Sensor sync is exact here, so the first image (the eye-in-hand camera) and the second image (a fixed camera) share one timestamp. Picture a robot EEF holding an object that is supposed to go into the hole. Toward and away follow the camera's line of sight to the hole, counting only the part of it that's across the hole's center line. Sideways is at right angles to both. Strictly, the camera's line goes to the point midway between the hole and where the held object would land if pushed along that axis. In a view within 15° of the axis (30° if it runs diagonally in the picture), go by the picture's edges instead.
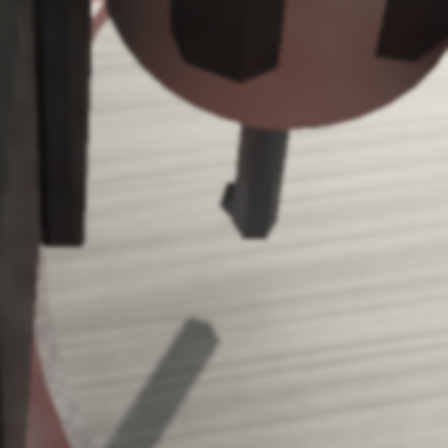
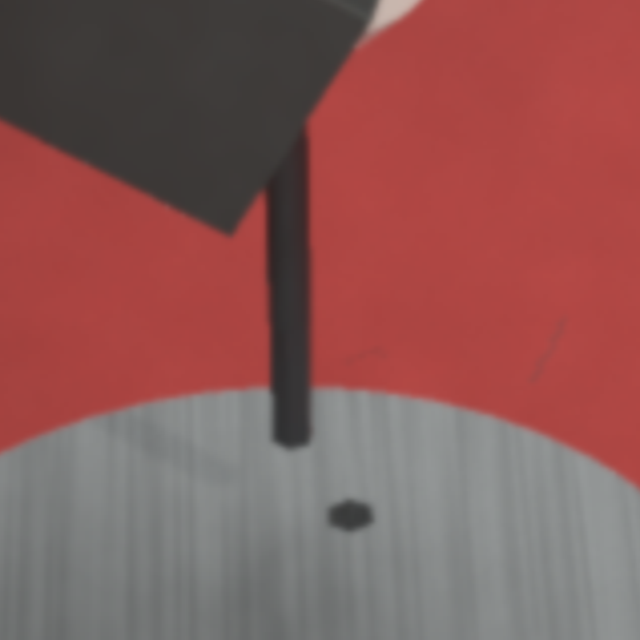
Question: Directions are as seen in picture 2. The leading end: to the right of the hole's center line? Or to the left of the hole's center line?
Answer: Left
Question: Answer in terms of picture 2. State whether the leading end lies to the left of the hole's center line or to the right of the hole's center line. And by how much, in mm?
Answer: 3.9 mm left
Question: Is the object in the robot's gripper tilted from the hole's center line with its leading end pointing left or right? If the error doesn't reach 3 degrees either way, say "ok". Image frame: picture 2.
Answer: ok
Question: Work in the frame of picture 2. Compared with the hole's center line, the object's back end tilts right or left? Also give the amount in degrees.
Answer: 1 degree right
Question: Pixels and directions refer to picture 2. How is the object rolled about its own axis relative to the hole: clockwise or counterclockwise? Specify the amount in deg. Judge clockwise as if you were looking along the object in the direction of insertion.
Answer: 11 degrees clockwise
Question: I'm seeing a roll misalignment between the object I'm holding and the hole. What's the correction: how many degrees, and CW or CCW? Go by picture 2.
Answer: 11° CCW
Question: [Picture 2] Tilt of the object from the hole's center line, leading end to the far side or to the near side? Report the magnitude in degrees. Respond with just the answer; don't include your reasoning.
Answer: 6 degrees to the near side
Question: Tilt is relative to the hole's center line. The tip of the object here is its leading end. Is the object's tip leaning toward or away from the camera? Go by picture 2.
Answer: It's leaning toward the camera.
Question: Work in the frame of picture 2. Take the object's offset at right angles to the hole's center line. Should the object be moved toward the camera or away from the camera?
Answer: toward the camera
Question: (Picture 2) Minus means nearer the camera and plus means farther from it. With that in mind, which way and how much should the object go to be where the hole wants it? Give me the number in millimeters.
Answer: -1.2 mm
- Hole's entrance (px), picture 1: [244, 201]
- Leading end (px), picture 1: [254, 222]
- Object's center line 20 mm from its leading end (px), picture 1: [268, 97]
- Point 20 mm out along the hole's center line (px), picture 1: [292, 82]
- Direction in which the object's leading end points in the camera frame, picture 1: [0.00, 0.49, 0.87]
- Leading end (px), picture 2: [292, 439]
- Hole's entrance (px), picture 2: [350, 515]
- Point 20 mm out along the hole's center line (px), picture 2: [341, 296]
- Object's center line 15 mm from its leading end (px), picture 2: [288, 259]
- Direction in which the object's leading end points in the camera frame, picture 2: [-0.03, 0.83, 0.55]
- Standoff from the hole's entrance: 6.4 mm
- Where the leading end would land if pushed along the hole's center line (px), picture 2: [295, 507]
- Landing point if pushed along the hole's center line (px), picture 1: [240, 255]
